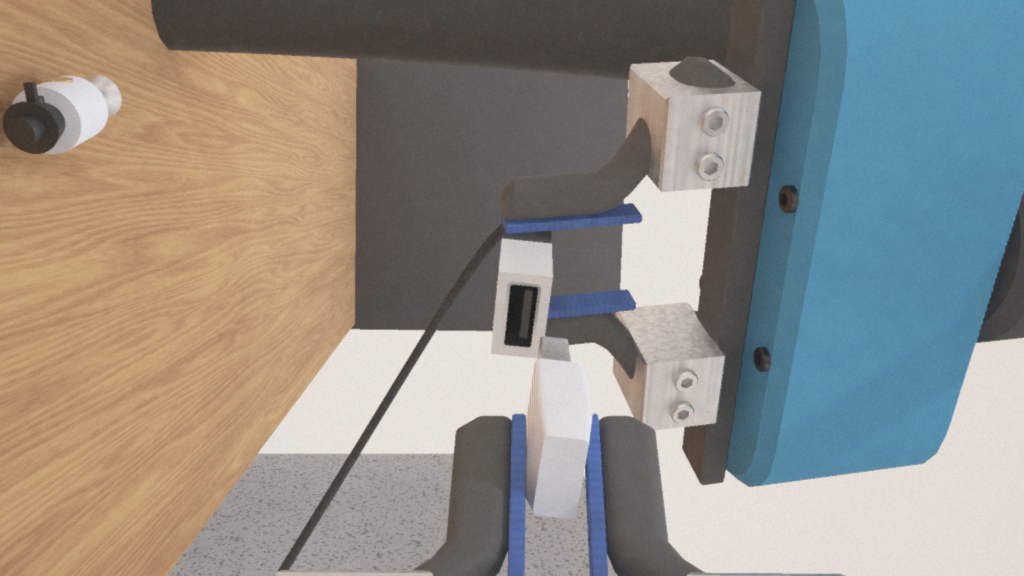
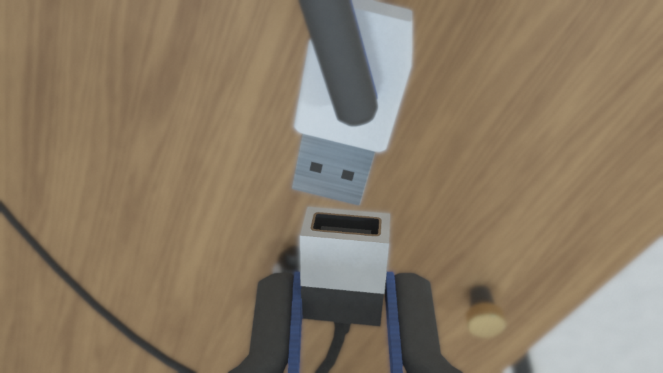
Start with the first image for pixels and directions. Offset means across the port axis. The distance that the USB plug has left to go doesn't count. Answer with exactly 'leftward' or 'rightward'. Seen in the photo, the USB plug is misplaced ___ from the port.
rightward
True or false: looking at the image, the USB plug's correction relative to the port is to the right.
False
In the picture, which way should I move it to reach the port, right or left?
left
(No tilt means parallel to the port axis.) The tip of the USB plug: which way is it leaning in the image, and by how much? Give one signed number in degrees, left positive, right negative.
2°
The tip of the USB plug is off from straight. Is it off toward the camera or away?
away
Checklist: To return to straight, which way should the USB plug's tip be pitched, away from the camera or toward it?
The tip should be pitched 10° toward the camera.
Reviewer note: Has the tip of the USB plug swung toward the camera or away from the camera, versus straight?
The tip has swung 10° away from the camera.
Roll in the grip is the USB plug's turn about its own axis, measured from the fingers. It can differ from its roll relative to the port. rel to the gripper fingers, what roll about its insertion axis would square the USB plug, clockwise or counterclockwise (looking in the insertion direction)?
counterclockwise
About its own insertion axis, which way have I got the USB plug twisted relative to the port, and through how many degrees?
Clockwise, through 2 degrees.
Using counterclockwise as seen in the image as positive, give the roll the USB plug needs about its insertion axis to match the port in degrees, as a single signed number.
2
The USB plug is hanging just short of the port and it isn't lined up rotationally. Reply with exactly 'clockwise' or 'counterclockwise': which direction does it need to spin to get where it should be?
counterclockwise
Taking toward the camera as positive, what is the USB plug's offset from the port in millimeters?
-3.7 mm
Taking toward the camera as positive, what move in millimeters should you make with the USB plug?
3.7 mm
